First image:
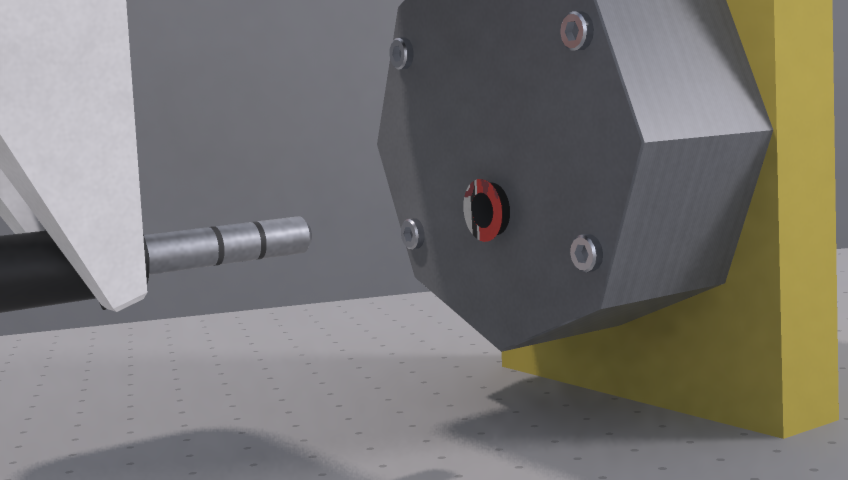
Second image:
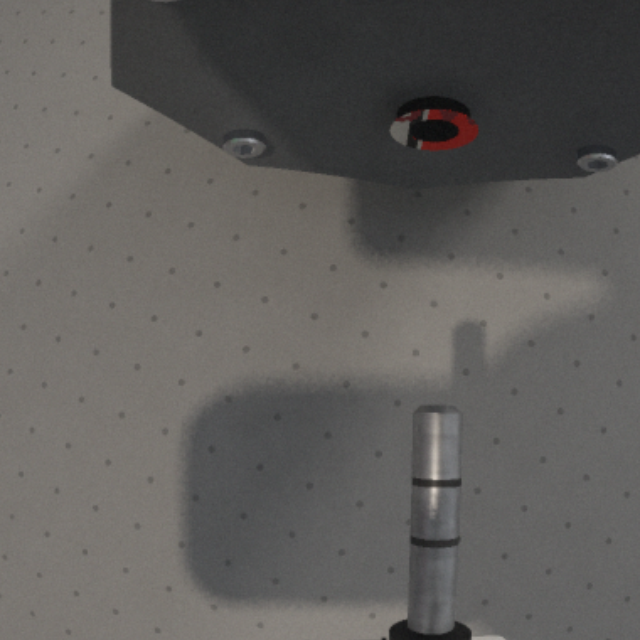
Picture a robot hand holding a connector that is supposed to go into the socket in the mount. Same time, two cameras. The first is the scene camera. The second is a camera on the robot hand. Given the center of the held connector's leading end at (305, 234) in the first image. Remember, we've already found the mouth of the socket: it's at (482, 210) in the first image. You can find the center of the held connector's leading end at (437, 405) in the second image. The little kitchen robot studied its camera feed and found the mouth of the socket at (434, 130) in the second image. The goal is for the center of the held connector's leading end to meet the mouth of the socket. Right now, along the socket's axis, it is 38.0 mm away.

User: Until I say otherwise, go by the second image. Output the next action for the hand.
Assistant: It's lined up and straight, so push it straight in.
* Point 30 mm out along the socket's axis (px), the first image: (346, 228)
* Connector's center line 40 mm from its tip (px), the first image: (72, 264)
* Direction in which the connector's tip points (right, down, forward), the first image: [0.82, -0.12, 0.56]
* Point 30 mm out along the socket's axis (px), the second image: (439, 342)
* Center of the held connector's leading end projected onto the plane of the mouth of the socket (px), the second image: (433, 131)
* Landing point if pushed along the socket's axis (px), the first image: (482, 210)
